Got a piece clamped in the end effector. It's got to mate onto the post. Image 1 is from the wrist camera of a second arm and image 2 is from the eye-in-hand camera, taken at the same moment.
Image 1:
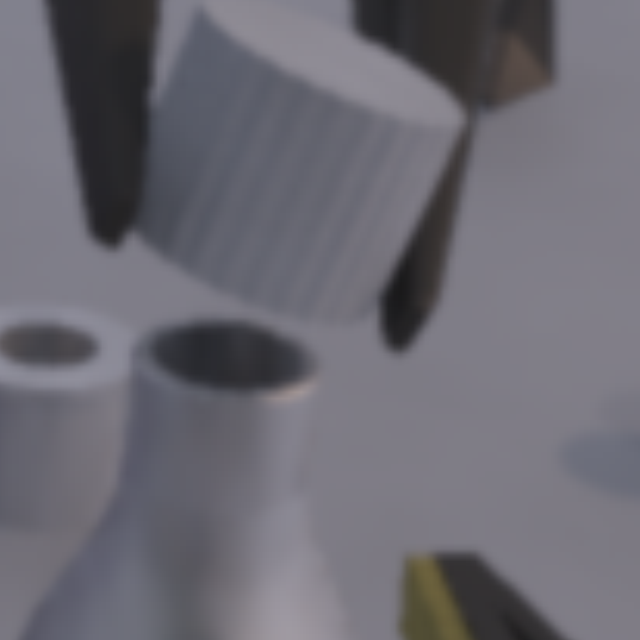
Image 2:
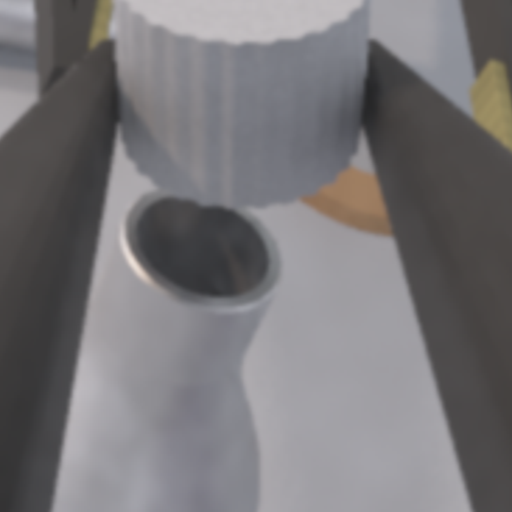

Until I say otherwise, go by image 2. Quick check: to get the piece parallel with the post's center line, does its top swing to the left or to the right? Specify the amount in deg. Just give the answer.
17° right
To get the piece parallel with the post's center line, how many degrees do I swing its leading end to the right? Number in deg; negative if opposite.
-17
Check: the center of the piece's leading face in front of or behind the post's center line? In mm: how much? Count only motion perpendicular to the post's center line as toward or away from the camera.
4.2 mm behind
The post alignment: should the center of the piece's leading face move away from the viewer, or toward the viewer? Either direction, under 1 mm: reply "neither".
toward
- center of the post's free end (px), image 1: x=227, y=355
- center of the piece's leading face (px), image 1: x=245, y=251
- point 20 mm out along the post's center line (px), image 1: x=252, y=130
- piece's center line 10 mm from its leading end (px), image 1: x=295, y=141
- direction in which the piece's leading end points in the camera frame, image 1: [-0.36, 0.80, 0.47]
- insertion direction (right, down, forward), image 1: [-0.07, 0.86, 0.50]
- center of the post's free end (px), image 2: x=203, y=244
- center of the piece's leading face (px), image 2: x=240, y=129
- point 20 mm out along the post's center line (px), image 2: x=270, y=86
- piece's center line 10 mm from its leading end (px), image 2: x=241, y=41
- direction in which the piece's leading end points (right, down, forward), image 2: [0.00, 0.84, 0.54]
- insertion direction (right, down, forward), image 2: [-0.30, 0.80, 0.53]
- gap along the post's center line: 11.2 mm
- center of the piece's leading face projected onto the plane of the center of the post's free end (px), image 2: x=204, y=213
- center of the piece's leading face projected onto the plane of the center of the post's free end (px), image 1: x=231, y=378
